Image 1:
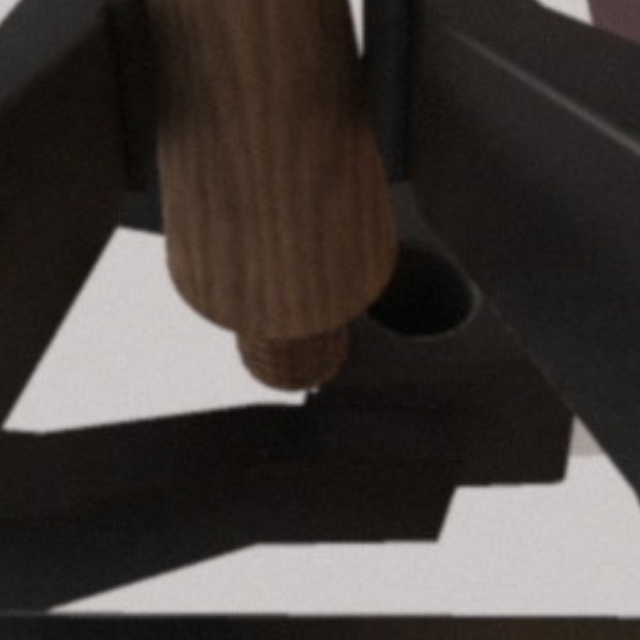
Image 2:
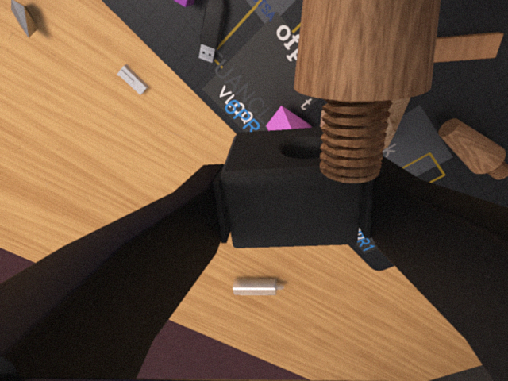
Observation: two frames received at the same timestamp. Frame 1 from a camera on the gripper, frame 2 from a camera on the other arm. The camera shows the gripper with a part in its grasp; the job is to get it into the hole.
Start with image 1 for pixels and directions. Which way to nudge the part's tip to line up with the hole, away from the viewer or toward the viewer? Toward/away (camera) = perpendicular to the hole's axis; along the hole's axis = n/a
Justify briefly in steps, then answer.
Image 1: tip at (292, 346), hole at (415, 286)
Image 2: tip at (349, 170), hole at (306, 146)
Let g be the gap along the axis, d the offset away from image 1's camera, and s the offset to the right in image 1
s ≈ -18.2 mm
In image 1 it looks -9.3 mm out along the axis: 0.65 g + 0.75 d + 0.07 s = -9.3
In image 2 it looks -6.5 mm out along the axis: 0.92 g + 0.38 s = -6.5
Solving: g = 0.5 mm, d = -11.1 mm
=> Away
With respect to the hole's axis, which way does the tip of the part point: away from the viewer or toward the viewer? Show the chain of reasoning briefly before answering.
If it were straight, the part would be seen about 38° from end-on
It's seen about 36° from end-on
Its tail end leans 38 - 36 = 2° toward the viewer, so its tip points away from the viewer
=> Away
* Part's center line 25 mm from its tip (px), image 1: (276, 226)
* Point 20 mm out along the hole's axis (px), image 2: (306, 82)
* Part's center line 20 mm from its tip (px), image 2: (357, 93)
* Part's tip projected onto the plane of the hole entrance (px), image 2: (348, 171)
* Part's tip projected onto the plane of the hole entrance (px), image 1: (292, 347)
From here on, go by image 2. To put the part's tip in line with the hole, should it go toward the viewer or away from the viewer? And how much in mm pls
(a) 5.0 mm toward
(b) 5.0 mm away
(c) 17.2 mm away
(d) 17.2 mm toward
c
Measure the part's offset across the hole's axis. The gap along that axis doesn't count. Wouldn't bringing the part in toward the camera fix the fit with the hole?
No
